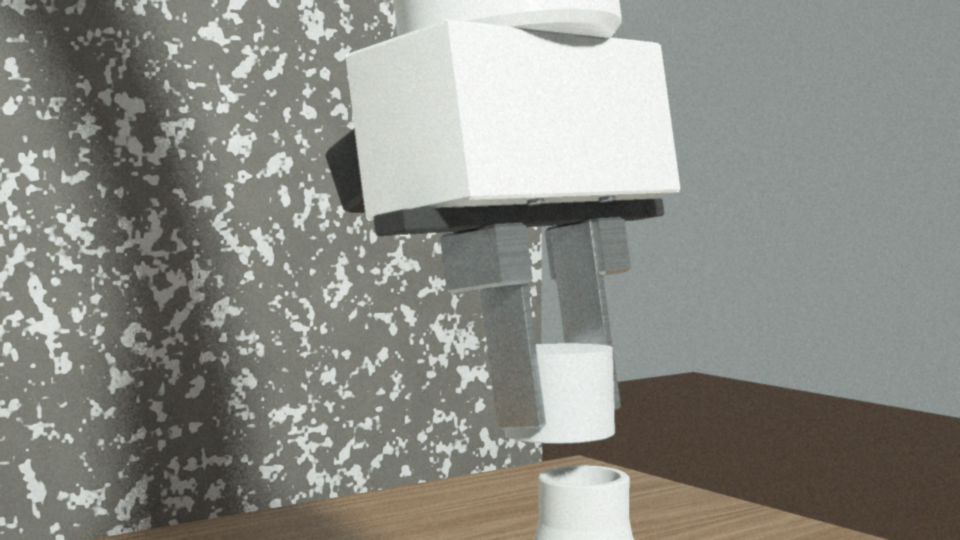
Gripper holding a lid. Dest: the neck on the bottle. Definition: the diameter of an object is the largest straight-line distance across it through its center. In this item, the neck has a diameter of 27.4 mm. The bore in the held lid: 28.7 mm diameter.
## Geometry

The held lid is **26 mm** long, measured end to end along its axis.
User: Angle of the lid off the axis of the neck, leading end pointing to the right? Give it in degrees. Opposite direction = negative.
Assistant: +1.4
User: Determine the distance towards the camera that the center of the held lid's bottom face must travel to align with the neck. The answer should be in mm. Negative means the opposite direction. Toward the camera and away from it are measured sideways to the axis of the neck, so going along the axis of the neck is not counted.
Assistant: -0.7
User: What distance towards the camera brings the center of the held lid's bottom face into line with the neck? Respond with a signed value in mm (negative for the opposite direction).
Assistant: -0.7
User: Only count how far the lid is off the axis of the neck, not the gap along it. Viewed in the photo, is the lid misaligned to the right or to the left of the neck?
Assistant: Left
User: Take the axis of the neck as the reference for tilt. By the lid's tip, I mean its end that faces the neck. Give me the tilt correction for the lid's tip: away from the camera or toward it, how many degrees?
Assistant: Away from the camera, 2.4°
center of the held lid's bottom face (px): (559, 434)
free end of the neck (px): (583, 475)
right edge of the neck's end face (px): (627, 475)
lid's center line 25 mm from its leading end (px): (557, 351)
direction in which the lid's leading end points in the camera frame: [0.03, 1.00, 0.04]
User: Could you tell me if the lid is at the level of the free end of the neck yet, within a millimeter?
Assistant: no
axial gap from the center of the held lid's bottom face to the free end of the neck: 12.7 mm
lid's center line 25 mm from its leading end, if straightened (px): (559, 351)
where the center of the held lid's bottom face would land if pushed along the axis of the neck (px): (559, 475)
